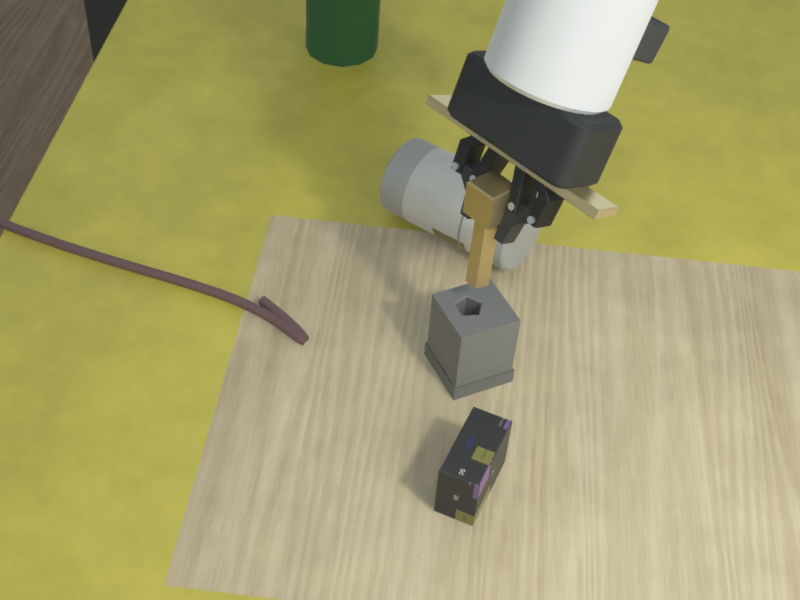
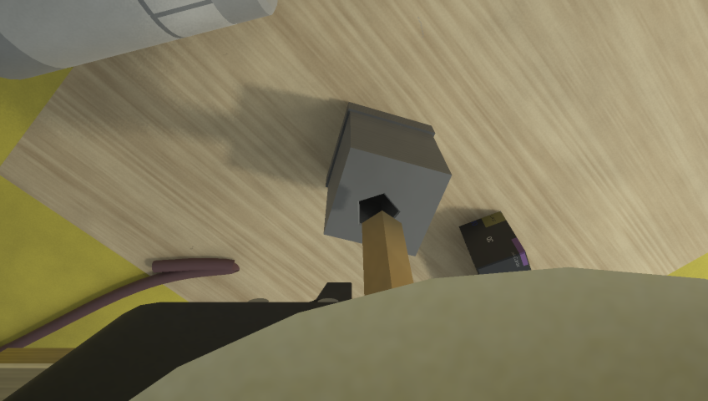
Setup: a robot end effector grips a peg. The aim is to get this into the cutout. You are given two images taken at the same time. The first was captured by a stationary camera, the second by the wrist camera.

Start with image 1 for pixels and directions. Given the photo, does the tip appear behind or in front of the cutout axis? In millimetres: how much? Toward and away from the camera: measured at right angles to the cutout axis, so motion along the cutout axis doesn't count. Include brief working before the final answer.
Image 1: tip at (477, 281), cutout at (468, 306)
Image 2: tip at (381, 227), cutout at (376, 212)
Let g be the gap along the axis, d the offset away from image 1's camera, and s the offset to the right in image 1
s ≈ 3.3 mm
In image 1 it looks 15.2 mm out along the axis: 0.71 g + 0.7 d = 15.2
In image 2 it looks 5.5 mm out along the axis: 0.51 g - 0.71 d - 0.48 s = 5.5
Solving: g = 18.3 mm, d = 3.2 mm
Final answer: behind, 3.2 mm
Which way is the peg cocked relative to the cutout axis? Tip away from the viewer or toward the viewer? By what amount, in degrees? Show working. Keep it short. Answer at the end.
Tip at (477, 281)
50 mm back along its center line: (487, 217)
If it were straight, that would be at (485, 218)
The difference has a component of 2.2 px away from the viewer
At about 1.13 px/mm, that's 2.2 / 1.13 = 1.9 mm
Its back end leans asin(1.9 / 50) = 2° that way, so its tip points toward the viewer
Final answer: toward, 2°
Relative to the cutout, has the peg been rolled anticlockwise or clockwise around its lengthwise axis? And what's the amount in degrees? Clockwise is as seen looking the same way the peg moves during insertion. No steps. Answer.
anticlockwise, 17°
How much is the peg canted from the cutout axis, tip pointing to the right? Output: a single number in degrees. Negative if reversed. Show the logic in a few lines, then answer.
Tip at (477, 281)
50 mm back along its center line: (487, 217)
If it were straight, that would be at (485, 218)
The difference has a component of 1.9 px to the right
At about 1.75 px/mm, that's 1.9 / 1.75 = 1.1 mm
Its back end leans asin(1.1 / 50) = 1° that way, so its tip points to the left
Final answer: -1
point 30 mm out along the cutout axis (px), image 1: (473, 270)
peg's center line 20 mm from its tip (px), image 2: (384, 258)
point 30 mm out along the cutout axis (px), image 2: (381, 257)
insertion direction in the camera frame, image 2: [-0.01, -0.49, 0.87]
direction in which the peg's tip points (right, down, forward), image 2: [0.00, -0.45, 0.89]
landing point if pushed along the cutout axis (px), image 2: (378, 202)
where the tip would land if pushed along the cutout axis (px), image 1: (474, 303)
